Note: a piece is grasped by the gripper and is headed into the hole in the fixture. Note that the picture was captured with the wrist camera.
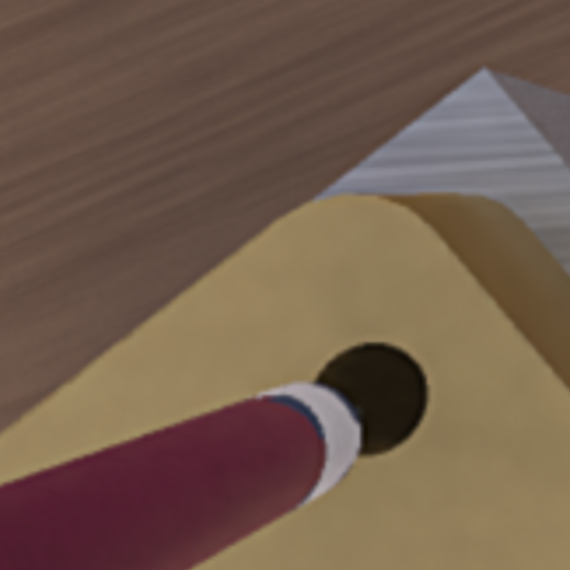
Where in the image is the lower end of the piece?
(357, 414)
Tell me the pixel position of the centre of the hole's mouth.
(369, 399)
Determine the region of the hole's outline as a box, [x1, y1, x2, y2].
[309, 342, 428, 456]
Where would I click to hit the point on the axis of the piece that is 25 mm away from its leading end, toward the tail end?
(266, 456)
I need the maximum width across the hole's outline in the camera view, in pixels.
123
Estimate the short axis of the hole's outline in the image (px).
109
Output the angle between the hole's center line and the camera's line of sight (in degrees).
12.3
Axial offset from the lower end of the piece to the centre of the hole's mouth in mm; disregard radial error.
Can't tell exactly from nearly end-on: probably 0 to 9 mm. A look from the side would help.
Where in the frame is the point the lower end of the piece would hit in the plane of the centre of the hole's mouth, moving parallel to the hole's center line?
(360, 412)
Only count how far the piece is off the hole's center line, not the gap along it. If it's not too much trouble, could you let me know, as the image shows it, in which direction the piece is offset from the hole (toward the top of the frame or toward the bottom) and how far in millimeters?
Toward the bottom of the frame, 1 mm
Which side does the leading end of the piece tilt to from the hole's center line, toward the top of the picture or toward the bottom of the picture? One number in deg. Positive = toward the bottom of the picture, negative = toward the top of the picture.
0.0
